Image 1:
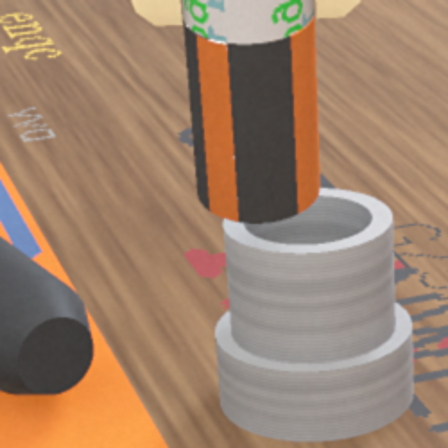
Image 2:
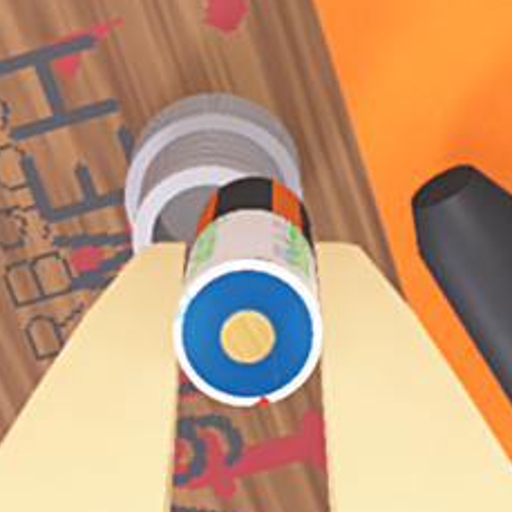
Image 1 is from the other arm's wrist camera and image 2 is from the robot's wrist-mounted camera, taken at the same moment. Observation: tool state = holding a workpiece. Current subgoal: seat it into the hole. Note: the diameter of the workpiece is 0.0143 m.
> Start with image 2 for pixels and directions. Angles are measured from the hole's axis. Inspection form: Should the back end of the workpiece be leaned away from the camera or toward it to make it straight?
The back end should be leaned 12° away from the camera.

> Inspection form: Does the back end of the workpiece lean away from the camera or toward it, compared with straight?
The back end leans 12° toward the camera.

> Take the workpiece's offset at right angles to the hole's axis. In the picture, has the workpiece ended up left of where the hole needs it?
No

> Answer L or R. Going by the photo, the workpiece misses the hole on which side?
R

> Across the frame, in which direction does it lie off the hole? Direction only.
right

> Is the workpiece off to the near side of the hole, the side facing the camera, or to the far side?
near

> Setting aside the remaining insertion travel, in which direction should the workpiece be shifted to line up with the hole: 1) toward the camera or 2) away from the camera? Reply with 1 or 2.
2
